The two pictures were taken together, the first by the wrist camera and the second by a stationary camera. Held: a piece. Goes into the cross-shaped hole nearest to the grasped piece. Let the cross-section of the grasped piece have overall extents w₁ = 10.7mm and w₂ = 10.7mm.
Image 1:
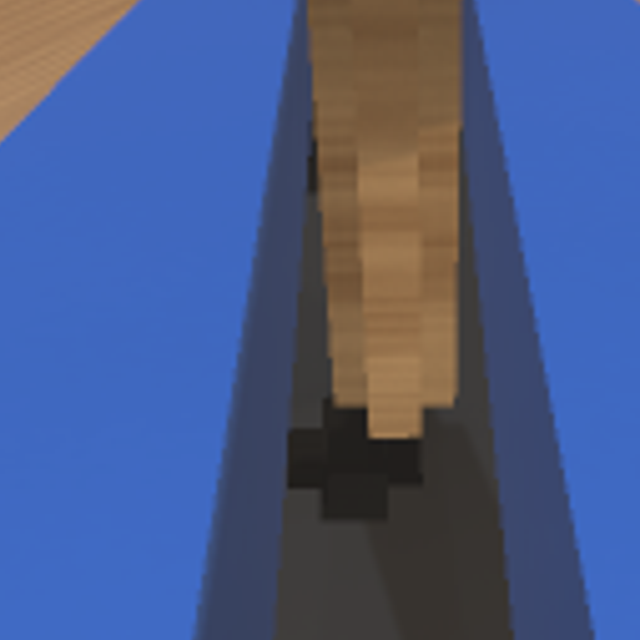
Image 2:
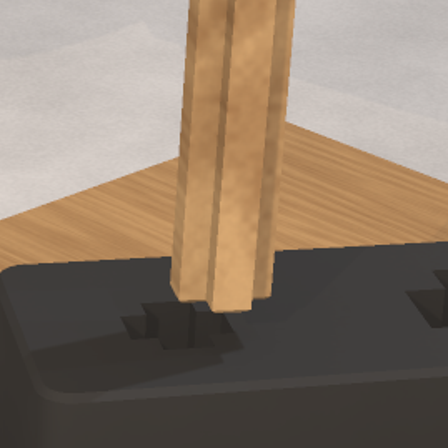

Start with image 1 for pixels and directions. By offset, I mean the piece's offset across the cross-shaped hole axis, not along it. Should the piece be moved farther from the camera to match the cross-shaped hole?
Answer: No
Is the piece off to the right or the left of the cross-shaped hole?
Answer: It's off to the right.
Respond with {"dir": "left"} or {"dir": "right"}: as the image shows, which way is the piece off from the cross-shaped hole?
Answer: {"dir": "right"}
